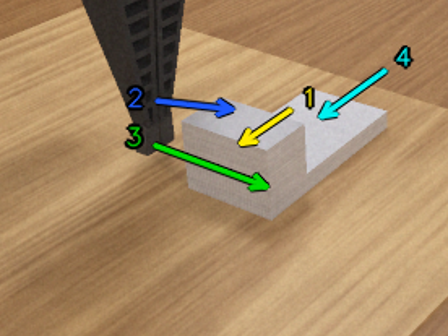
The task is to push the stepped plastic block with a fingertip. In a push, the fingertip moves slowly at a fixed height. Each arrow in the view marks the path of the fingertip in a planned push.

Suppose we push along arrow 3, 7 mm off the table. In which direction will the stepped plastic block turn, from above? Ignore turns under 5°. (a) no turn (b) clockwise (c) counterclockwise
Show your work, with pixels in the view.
The push goes from (155, 145) to (265, 186).
In the view, it goes mostly right.
The center of mass is at (272, 147). Projected to the push's height, it's at (272, 156).
The push's line passes below the center of mass.
Pushing right, below the center of mass, turns it counterclockwise.
Answer: c
